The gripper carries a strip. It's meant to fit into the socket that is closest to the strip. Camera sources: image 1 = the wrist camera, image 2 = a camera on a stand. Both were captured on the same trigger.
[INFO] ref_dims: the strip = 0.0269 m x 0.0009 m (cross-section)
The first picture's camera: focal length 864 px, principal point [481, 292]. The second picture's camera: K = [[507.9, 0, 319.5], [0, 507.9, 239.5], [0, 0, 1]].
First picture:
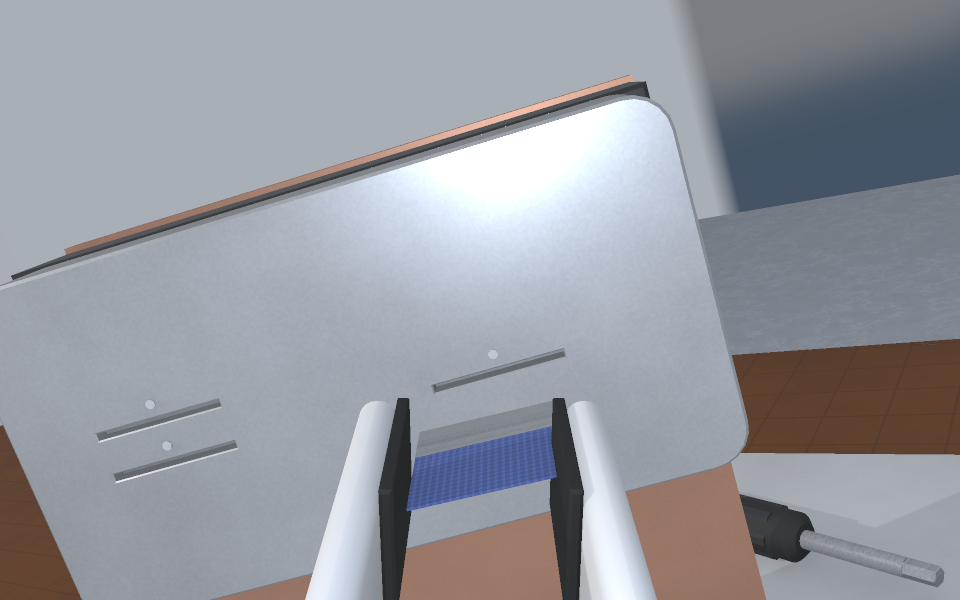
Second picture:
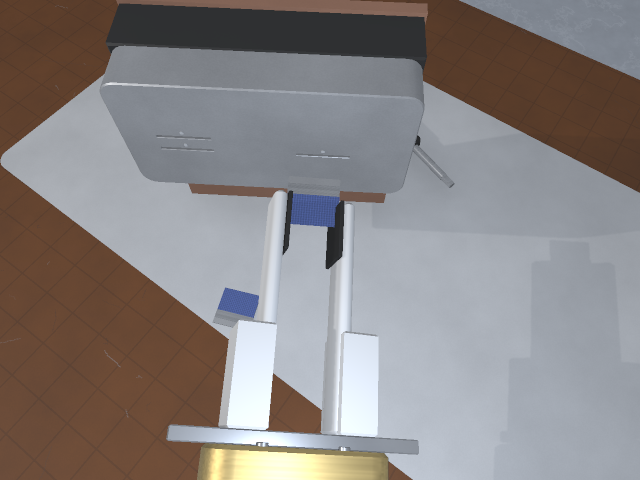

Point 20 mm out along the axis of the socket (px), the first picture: [497, 406]
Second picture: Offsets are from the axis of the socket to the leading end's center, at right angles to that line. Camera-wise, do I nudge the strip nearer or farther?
nearer
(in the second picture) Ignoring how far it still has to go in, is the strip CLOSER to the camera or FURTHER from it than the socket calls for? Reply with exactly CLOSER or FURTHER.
FURTHER
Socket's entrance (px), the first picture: [498, 371]
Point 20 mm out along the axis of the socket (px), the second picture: [320, 188]
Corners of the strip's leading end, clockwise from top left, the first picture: [420, 431], [553, 400], [554, 404], [422, 435]
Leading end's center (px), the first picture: [487, 418]
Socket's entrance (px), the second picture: [322, 156]
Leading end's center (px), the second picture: [314, 178]
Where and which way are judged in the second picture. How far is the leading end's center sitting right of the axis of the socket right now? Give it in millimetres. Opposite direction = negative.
-3.5
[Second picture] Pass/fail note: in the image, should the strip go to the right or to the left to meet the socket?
To the right
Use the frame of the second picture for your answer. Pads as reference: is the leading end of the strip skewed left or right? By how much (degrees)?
1 degree right
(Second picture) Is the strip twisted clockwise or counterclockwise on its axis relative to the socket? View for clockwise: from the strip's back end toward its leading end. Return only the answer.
Clockwise
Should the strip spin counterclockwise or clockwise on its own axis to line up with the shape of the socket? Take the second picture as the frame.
Counterclockwise
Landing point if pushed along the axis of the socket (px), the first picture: [488, 398]
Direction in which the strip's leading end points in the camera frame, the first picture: [0.02, -0.30, 0.95]
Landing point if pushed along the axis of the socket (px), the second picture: [315, 161]
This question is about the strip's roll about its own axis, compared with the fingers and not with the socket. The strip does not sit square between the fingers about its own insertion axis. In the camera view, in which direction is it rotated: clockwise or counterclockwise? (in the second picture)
Counterclockwise
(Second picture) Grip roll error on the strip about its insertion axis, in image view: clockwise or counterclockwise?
counterclockwise
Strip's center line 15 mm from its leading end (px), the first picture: [486, 455]
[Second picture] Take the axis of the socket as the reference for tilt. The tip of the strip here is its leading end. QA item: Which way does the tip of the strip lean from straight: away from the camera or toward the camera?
The tip leans 4° toward the camera.
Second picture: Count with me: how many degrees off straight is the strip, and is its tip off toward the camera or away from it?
4 degrees, toward the camera.
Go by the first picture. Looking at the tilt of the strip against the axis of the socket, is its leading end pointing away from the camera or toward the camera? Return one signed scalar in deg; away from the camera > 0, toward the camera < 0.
-4
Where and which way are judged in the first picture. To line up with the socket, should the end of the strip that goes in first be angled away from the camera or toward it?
away
